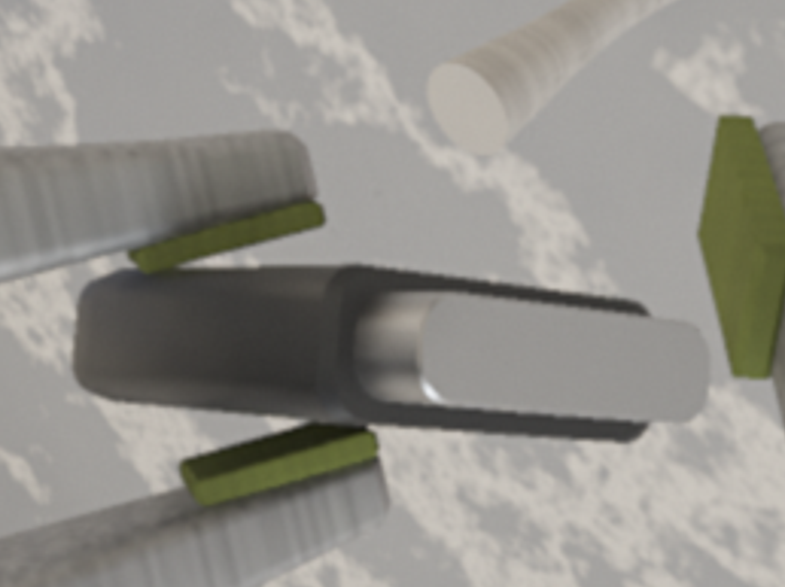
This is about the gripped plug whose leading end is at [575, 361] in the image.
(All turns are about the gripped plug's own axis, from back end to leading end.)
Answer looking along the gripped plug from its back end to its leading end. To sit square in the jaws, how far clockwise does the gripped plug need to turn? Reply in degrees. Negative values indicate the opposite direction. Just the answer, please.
22
